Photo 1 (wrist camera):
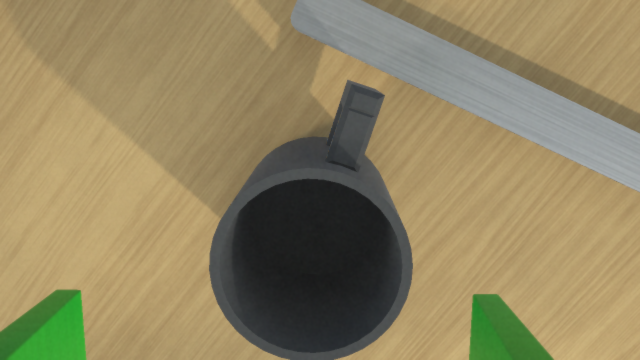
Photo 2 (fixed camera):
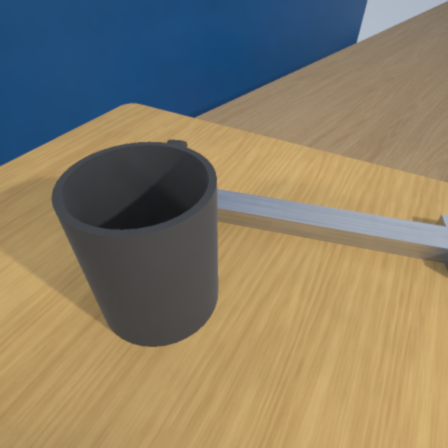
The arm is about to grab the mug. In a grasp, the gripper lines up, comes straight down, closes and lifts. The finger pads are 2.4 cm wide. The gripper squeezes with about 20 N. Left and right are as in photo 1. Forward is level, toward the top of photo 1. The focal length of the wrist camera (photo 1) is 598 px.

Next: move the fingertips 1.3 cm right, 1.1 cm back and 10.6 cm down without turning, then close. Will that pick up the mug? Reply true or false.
false

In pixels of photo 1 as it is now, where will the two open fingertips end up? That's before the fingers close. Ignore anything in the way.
(234, 241) and (437, 243)

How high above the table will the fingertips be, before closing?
5.6 cm

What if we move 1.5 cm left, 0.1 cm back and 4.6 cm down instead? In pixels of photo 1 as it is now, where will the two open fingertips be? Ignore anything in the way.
(99, 270) and (377, 273)

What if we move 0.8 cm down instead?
(99, 329) and (461, 333)

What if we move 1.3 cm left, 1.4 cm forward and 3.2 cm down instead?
(79, 232) and (387, 235)

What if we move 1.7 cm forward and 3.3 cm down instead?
(133, 220) and (442, 222)

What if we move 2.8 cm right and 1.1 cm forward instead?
(226, 292) and (620, 297)
